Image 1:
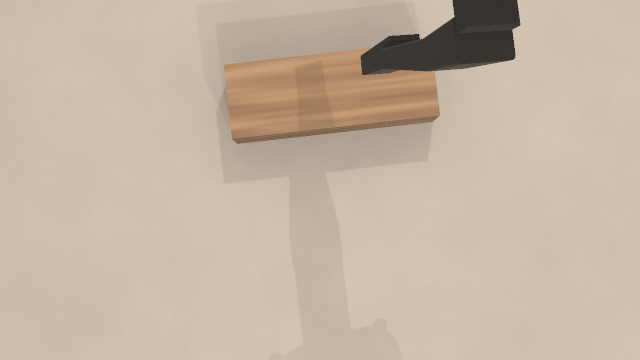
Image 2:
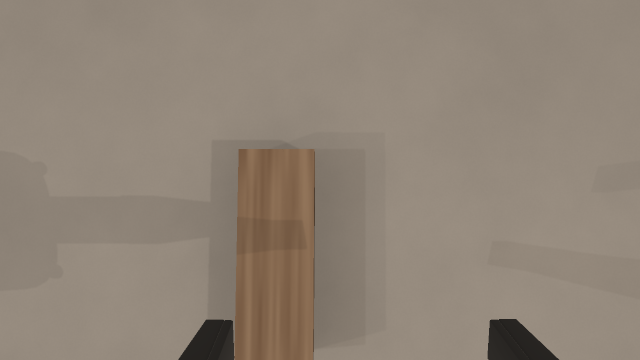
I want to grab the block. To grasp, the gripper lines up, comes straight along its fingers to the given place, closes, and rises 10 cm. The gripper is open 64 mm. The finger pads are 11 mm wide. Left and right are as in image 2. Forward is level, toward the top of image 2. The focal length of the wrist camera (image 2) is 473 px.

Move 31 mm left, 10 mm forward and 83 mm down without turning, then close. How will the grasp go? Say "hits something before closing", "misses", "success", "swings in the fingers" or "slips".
misses

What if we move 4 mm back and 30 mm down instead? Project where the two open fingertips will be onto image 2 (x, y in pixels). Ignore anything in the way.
(251, 328) and (454, 328)
